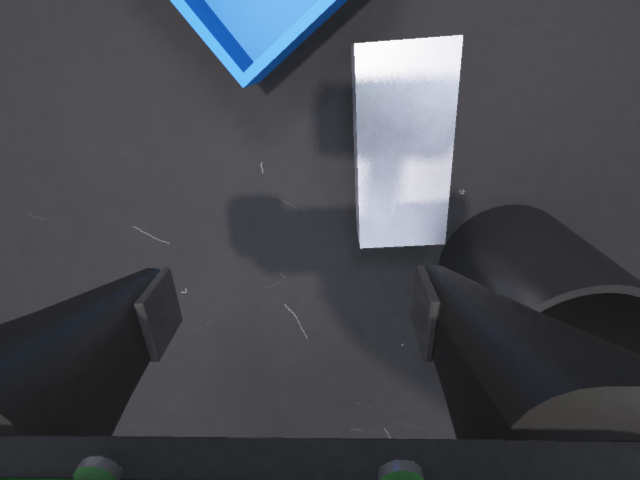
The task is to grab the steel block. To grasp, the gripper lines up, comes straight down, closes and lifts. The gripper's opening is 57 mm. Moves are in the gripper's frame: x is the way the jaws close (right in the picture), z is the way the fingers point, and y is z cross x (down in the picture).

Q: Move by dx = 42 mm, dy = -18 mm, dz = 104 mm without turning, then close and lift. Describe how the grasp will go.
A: It's held firmly, and lifts cleanly.

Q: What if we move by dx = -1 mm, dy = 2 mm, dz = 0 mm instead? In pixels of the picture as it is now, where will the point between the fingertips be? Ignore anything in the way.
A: (288, 299)

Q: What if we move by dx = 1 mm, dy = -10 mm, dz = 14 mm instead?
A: (299, 231)

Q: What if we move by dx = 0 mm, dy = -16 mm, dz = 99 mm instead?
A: (311, 141)

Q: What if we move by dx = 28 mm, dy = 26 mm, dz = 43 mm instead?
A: (384, 286)
